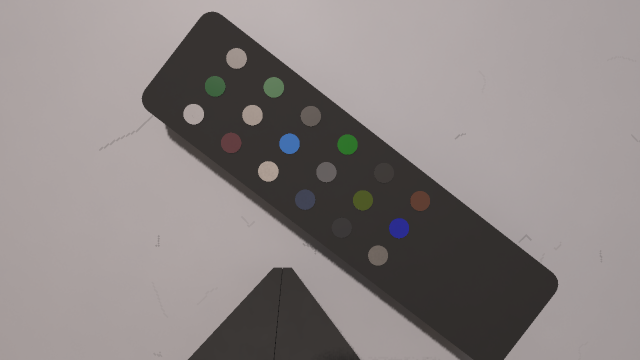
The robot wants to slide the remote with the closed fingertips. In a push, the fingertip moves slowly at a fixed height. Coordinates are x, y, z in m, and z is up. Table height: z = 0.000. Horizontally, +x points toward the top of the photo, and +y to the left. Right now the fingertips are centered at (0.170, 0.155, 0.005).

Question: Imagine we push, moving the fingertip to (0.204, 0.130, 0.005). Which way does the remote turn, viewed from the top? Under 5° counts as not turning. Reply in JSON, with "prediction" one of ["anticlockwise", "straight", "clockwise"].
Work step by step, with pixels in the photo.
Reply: The push goes from (283, 283) to (349, 191).
In the photo, it goes mostly up.
The center of mass is at (351, 192).
The push's line passes through the center of mass.
Pushing up, through the center of mass, slides it with almost no turn.
Answer: {"prediction": "straight"}

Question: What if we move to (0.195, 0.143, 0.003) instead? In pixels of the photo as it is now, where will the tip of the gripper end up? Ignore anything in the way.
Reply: (315, 215)

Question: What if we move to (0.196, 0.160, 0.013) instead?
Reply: (267, 216)
